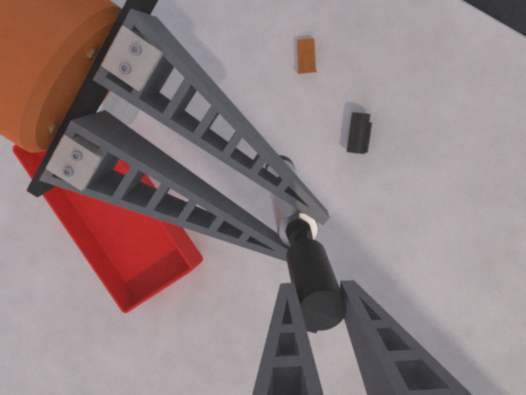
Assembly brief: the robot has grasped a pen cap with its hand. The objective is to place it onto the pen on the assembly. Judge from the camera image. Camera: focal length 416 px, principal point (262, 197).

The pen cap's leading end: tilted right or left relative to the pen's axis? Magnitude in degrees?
0°
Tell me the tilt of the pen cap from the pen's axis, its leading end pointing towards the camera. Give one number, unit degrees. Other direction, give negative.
1
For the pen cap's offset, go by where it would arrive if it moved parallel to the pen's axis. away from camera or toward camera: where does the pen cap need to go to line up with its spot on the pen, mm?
away from camera, 0.9 mm
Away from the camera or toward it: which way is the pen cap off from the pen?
toward
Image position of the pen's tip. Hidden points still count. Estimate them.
(302, 246)
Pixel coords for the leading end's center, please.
(305, 255)
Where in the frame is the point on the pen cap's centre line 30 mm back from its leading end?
(319, 302)
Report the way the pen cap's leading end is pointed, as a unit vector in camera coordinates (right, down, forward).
[-0.06, -0.40, 0.92]
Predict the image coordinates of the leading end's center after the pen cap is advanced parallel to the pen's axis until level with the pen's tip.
(302, 244)
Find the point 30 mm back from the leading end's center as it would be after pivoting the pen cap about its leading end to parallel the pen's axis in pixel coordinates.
(319, 301)
